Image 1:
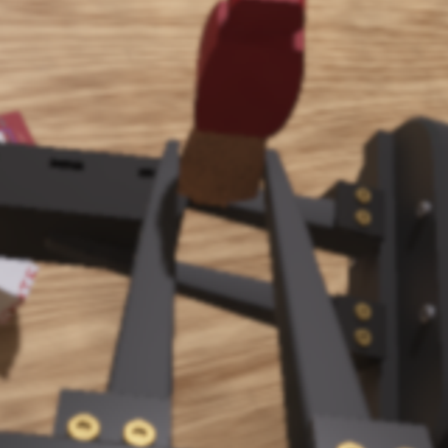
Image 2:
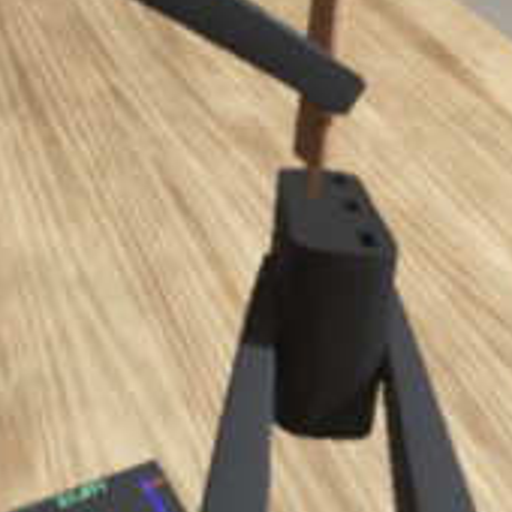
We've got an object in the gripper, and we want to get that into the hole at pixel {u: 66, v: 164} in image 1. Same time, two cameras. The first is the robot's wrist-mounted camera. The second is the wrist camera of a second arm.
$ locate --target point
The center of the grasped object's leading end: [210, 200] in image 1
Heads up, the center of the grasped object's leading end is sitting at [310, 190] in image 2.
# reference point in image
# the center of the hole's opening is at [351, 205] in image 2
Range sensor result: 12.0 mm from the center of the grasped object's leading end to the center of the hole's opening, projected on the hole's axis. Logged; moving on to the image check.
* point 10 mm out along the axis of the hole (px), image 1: [65, 146]
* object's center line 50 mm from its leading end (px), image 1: [241, 91]
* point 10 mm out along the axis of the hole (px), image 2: [356, 160]
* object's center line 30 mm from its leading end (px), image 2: [328, 7]
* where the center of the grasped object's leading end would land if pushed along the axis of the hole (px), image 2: [303, 257]
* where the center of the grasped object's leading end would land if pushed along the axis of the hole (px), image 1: [204, 221]

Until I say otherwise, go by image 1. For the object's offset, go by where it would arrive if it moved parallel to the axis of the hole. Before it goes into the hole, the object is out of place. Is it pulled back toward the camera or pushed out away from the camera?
Pulled back

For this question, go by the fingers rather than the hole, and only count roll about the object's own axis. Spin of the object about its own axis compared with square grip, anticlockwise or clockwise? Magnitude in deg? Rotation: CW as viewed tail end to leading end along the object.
0.0°

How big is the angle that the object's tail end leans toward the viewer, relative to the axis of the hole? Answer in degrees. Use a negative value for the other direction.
0.7
